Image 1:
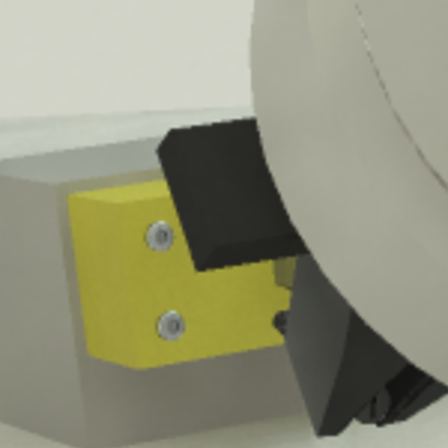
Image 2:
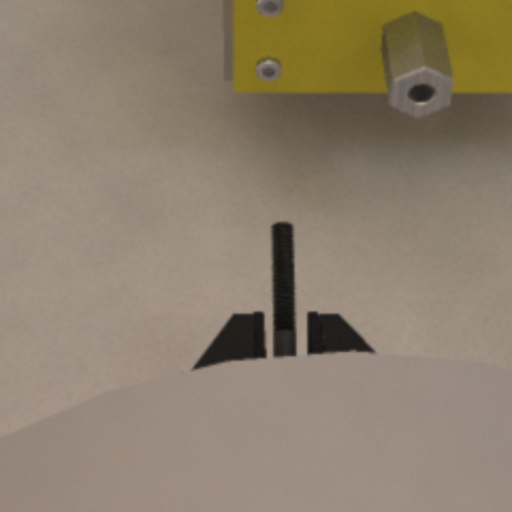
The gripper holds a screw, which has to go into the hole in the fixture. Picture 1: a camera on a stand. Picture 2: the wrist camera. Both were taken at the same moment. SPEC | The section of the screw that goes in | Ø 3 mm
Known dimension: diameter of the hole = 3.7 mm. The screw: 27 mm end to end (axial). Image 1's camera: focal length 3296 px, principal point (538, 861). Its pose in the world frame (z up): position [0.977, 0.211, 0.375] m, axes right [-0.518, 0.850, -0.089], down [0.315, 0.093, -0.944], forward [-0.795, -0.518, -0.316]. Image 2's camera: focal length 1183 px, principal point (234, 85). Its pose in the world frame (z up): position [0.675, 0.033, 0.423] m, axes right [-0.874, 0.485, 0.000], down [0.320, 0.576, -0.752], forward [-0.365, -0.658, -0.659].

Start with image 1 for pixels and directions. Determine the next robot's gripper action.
Tilt the screw's back end 18.0° toward the top of the picture and 6.5° nearer to the camera, pivoting on its tip. Move the screw 8 mm toward the top of the picture and 19 mm further from the camera. Then guide it straight in.
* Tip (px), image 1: (281, 319)
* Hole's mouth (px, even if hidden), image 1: (340, 268)
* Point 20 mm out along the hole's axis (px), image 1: (404, 281)
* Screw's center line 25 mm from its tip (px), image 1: (366, 399)
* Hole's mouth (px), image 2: (421, 94)
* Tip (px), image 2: (282, 225)
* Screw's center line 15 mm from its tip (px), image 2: (284, 336)
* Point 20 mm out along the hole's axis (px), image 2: (439, 194)
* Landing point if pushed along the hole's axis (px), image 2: (277, 102)
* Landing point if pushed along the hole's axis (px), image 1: (208, 303)
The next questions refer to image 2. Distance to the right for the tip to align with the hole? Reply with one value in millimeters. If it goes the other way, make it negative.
21
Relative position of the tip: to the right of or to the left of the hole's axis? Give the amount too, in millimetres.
Left, 21 mm
